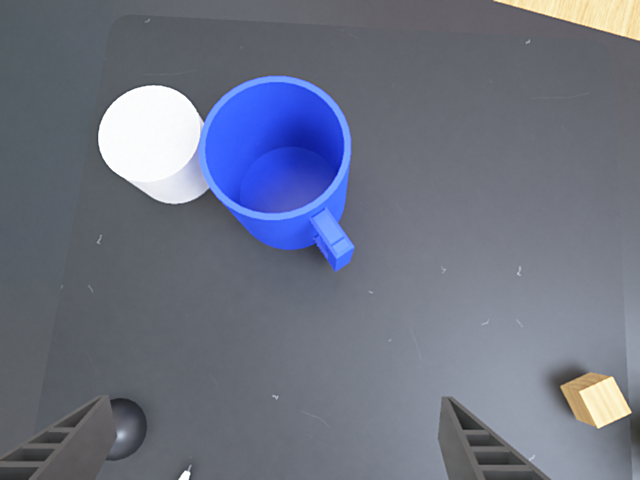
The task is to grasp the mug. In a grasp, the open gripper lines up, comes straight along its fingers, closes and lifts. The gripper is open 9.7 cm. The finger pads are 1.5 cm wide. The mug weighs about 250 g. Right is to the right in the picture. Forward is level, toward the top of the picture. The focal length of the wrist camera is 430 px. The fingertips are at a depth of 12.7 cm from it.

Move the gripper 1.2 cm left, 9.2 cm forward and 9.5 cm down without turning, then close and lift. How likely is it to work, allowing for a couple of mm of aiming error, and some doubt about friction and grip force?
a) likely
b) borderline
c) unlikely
c
